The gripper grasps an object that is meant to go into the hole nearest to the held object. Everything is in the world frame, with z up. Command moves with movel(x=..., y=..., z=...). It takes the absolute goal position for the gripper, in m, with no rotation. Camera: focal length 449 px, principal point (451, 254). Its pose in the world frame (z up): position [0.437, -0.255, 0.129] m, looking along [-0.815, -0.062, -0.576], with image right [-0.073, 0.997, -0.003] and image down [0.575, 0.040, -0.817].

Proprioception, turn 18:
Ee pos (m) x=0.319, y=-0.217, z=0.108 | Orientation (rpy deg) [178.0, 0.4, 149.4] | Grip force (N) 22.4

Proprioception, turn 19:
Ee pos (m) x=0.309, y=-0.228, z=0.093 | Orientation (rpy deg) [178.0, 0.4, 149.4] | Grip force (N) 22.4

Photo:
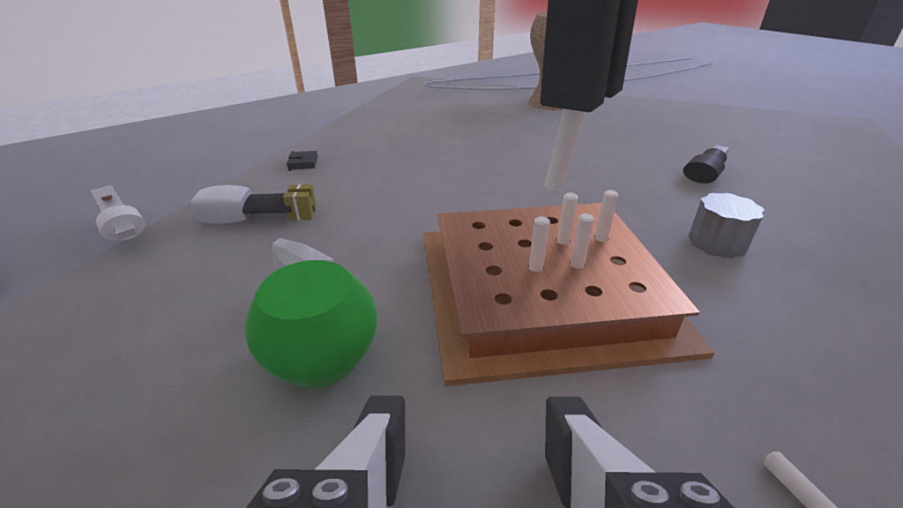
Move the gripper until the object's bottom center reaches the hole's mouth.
movel(x=0.308, y=-0.224, z=0.048)
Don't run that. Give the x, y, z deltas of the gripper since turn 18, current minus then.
x=-0.010, y=-0.011, z=-0.015
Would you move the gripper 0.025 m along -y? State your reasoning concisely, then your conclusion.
Now at x=0.309, y=-0.228, z=0.093
Move by x=0.000, y=-0.025, z=0.000
x: 0.309 + 0.000 = 0.309
y: -0.228 - 0.025 = -0.253
z: 0.093 + 0.000 = 0.093
Final answer: movel(x=0.309, y=-0.253, z=0.093)
